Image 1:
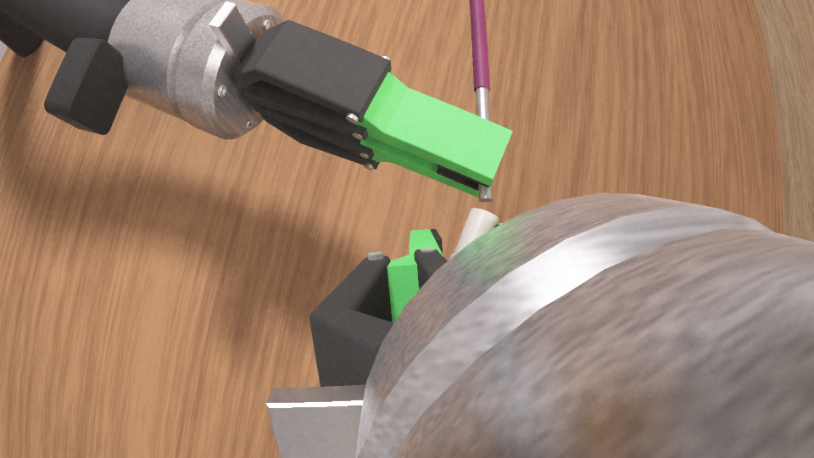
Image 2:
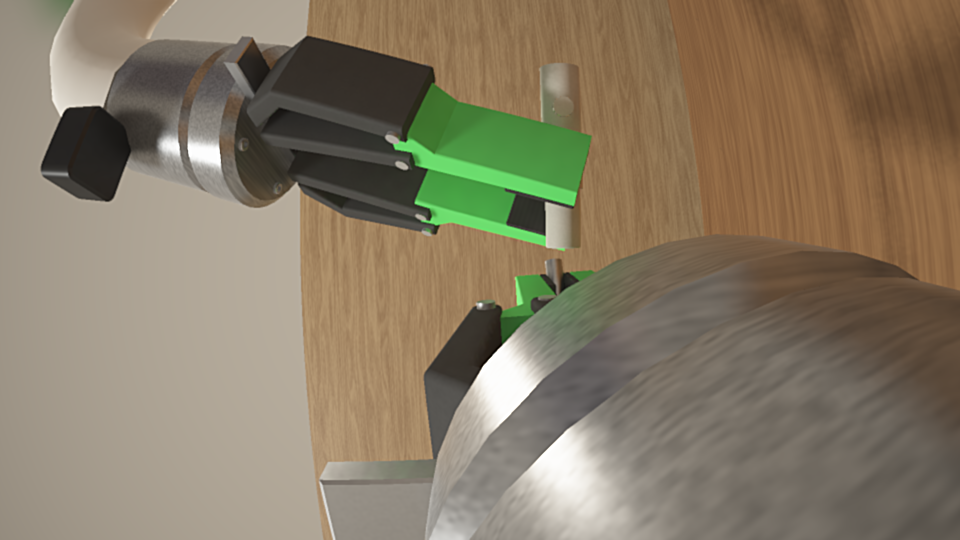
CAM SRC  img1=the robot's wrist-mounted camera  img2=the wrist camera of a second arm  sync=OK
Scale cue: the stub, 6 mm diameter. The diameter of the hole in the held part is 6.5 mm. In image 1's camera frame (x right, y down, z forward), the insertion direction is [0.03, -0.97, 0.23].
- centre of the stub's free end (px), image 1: [485, 200]
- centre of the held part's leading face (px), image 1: [484, 213]
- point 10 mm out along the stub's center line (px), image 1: [486, 224]
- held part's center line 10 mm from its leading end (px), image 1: [476, 236]
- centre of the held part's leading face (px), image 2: [563, 247]
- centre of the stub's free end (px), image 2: [553, 260]
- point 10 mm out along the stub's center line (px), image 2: [550, 233]
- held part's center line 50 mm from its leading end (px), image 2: [560, 107]
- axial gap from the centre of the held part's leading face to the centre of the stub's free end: 0.46 cm
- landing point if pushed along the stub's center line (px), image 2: [565, 260]
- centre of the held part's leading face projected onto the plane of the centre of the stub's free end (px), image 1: [484, 203]

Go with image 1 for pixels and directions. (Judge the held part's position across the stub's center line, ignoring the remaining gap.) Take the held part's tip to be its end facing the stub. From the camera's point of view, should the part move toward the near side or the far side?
Toward the near side.

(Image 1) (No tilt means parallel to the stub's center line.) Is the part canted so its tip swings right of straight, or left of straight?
Right

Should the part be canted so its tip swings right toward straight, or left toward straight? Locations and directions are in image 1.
Left
